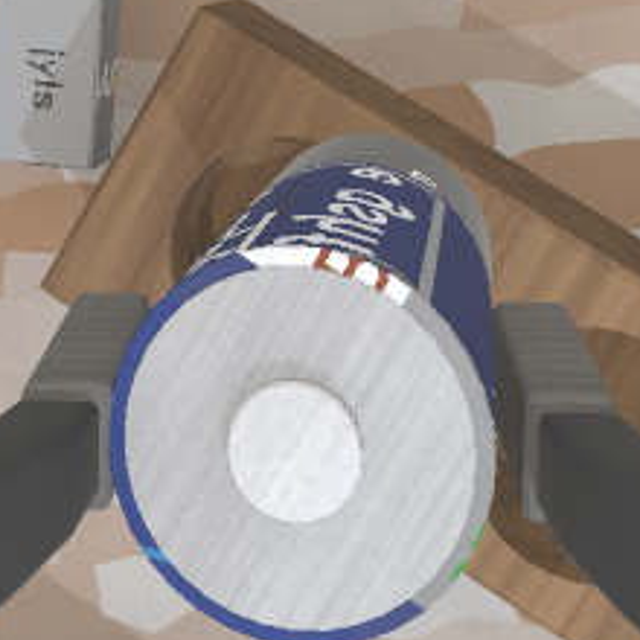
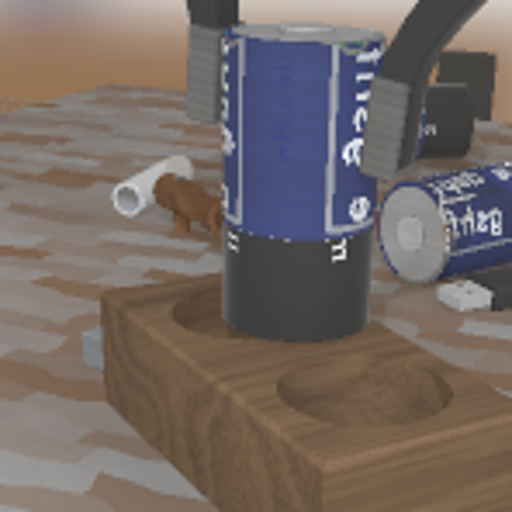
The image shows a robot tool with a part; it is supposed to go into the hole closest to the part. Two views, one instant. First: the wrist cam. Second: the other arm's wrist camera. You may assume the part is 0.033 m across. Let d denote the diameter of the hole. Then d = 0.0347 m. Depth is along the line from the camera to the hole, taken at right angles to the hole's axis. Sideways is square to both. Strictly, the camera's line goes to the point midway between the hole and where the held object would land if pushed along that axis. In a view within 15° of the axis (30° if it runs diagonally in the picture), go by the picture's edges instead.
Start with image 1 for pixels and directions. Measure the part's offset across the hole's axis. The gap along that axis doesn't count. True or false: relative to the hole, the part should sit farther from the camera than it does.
True
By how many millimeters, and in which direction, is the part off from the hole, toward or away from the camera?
6.9 mm toward the camera
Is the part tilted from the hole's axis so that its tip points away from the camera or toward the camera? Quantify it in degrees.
Away, 1 deg
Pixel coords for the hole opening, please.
[288, 259]
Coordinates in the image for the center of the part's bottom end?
[371, 250]
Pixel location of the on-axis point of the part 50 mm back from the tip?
[316, 393]
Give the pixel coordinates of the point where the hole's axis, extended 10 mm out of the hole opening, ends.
[274, 281]
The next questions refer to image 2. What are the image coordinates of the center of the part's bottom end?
[296, 317]
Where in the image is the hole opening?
[247, 311]
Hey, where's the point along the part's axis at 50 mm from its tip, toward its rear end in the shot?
[303, 88]
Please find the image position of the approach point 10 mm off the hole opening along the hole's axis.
[247, 269]
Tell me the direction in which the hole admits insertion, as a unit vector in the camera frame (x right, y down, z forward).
[-0.02, 0.89, 0.46]
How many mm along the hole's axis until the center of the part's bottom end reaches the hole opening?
0.4 mm
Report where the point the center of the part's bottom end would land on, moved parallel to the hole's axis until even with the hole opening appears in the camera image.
[296, 319]
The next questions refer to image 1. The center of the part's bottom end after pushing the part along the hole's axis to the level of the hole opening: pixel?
[371, 249]
